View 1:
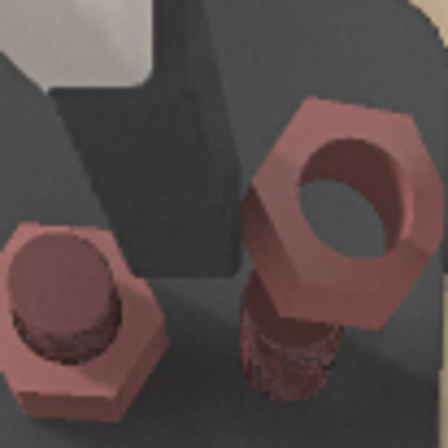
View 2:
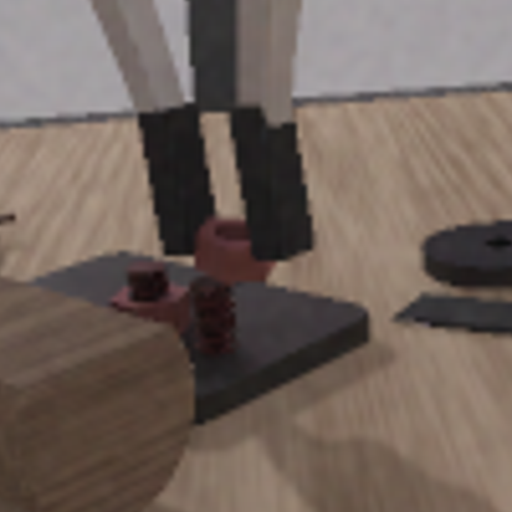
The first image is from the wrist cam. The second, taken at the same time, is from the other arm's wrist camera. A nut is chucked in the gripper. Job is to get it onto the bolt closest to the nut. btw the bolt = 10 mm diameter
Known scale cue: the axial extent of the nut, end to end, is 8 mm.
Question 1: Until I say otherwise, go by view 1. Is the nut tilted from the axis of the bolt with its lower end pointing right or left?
left
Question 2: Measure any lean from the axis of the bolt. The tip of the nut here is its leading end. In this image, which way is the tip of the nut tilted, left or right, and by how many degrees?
Left, 10 degrees
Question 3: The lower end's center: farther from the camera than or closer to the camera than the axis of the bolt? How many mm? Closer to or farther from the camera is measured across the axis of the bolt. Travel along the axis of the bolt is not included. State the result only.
5.5 mm farther
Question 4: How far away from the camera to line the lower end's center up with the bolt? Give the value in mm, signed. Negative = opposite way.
-5.5
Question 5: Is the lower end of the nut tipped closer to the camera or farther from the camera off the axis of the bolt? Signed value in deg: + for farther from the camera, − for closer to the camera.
-2
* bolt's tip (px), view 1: (294, 299)
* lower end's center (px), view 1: (331, 237)
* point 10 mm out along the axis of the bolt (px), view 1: (300, 257)
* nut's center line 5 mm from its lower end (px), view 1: (345, 215)
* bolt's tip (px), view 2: (210, 281)
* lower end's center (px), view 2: (236, 267)
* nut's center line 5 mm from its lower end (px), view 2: (237, 246)
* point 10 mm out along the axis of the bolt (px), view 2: (206, 237)
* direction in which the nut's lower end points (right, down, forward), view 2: [-0.11, 0.94, 0.32]
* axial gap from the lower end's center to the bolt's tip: 2.3 mm
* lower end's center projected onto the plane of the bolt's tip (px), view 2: (236, 277)
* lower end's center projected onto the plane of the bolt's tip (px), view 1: (329, 247)
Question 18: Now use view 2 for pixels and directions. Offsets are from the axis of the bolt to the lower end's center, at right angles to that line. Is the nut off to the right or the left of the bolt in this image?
The right
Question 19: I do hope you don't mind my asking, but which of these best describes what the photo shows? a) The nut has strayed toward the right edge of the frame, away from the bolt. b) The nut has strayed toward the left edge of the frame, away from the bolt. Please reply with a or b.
a
